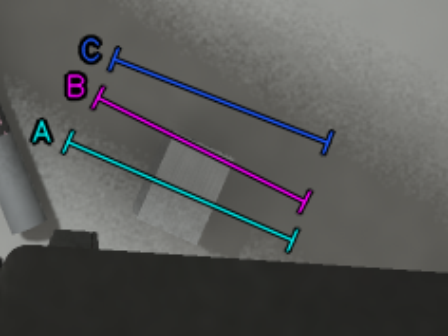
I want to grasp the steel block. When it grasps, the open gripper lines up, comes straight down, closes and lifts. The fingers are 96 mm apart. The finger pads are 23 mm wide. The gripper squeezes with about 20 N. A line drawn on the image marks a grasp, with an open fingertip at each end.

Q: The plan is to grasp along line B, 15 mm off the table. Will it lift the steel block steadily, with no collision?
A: Yes
